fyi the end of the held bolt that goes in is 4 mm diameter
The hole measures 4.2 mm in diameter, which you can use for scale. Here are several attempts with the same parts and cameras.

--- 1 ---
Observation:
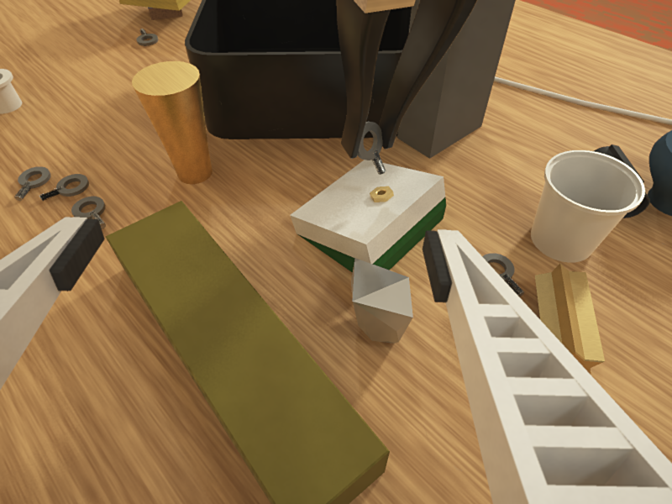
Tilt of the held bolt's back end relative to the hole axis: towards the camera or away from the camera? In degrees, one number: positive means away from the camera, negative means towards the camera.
-3
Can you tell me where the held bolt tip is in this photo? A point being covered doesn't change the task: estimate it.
[381, 172]
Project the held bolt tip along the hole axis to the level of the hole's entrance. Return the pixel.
[385, 192]
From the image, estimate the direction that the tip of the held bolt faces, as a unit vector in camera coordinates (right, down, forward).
[0.40, 0.68, 0.61]

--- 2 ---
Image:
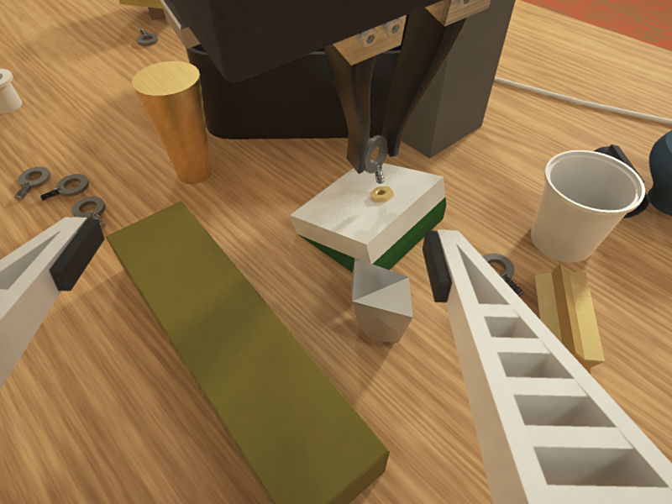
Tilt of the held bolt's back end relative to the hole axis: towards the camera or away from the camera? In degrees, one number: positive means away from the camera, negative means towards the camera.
-17
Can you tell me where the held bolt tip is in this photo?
[380, 180]
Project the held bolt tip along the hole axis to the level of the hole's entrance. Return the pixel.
[382, 193]
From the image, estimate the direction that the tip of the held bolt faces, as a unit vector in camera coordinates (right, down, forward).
[0.22, 0.54, 0.81]

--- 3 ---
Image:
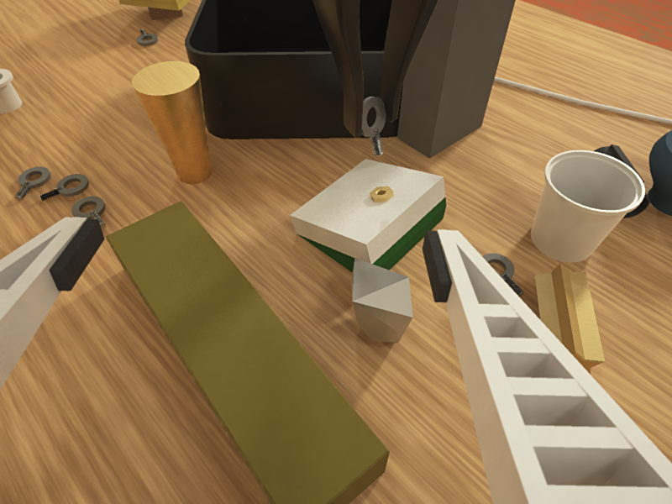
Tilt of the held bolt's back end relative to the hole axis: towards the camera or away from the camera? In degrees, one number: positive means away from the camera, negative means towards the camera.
0
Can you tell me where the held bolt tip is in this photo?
[378, 153]
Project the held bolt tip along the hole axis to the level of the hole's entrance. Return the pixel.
[386, 195]
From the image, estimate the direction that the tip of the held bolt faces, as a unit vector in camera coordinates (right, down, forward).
[0.22, 0.77, 0.60]

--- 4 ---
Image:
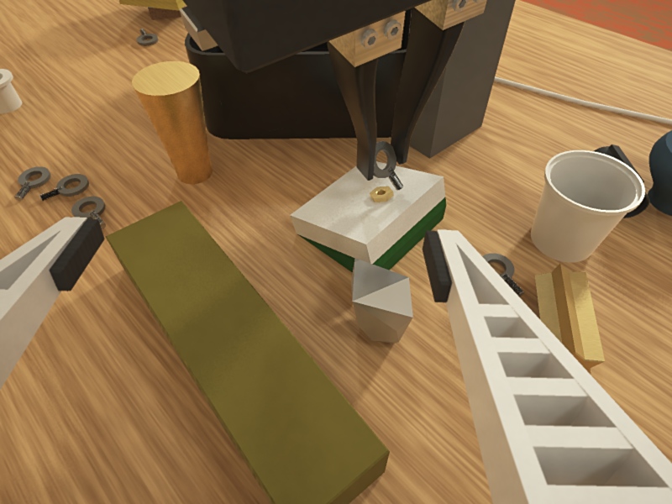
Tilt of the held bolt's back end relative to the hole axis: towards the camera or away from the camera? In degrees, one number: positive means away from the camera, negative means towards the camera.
1
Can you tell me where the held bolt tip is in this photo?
[399, 187]
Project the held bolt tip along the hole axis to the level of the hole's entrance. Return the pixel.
[400, 189]
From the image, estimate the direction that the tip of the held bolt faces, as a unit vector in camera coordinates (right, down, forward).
[0.55, 0.67, 0.51]

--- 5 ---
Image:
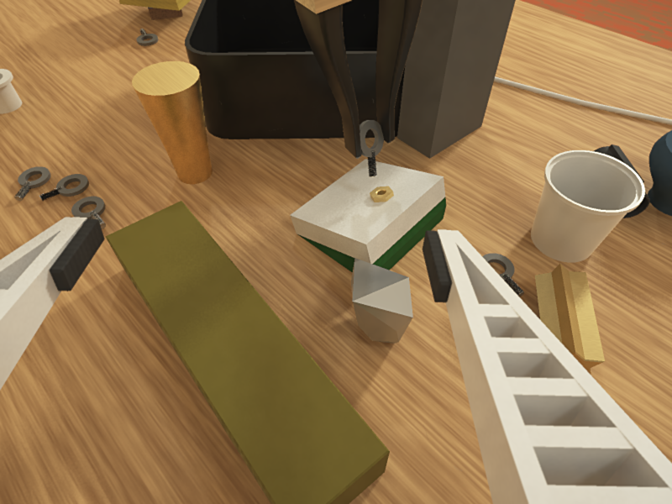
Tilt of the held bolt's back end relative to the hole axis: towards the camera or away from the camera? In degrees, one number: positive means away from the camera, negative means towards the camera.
19
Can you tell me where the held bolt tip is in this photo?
[372, 176]
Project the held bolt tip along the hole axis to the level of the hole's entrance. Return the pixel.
[376, 192]
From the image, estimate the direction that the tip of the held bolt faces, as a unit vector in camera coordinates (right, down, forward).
[0.10, 0.94, 0.32]

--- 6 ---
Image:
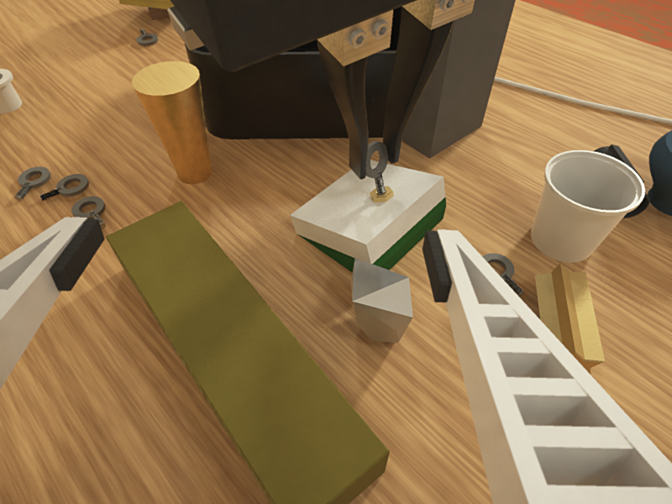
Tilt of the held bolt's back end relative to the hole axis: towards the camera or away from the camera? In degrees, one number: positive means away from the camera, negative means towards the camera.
0
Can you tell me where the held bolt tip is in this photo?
[381, 191]
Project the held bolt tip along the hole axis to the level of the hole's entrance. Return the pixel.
[381, 192]
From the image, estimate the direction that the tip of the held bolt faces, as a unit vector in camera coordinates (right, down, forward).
[0.22, 0.77, 0.60]

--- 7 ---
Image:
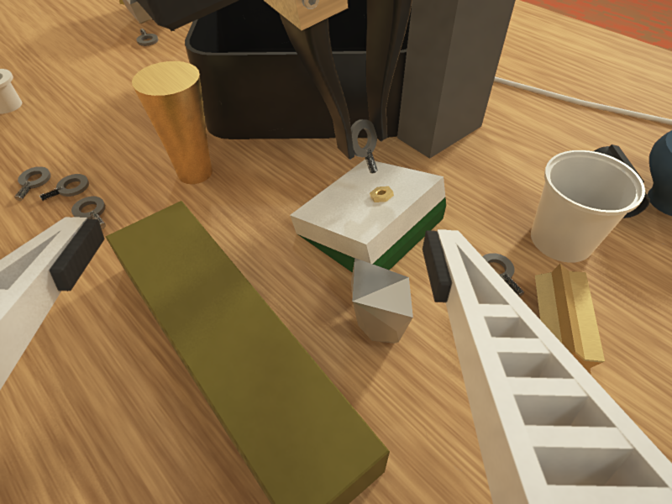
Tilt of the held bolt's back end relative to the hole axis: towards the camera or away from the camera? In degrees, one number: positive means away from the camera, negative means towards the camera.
3
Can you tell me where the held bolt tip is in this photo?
[373, 171]
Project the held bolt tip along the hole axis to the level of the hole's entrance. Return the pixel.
[377, 189]
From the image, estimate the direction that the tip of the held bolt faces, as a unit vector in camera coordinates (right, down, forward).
[0.34, 0.77, 0.54]

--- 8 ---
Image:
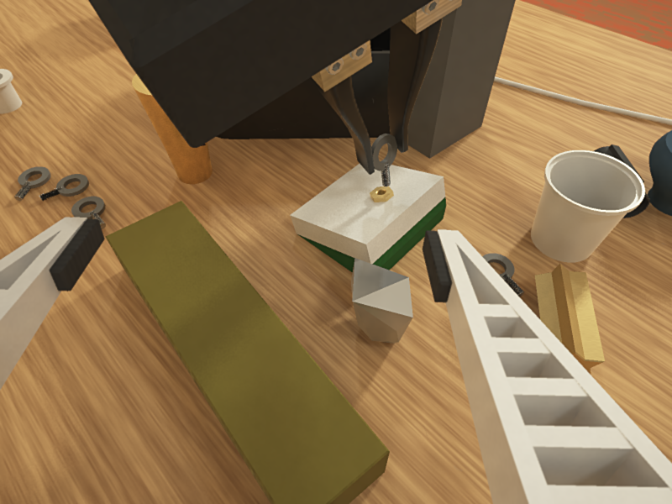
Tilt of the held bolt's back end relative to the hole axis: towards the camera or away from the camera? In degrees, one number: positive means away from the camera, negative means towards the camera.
-4
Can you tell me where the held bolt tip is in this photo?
[386, 184]
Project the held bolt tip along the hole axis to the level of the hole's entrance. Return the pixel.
[387, 191]
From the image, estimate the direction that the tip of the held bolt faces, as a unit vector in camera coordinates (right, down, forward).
[0.15, 0.73, 0.66]
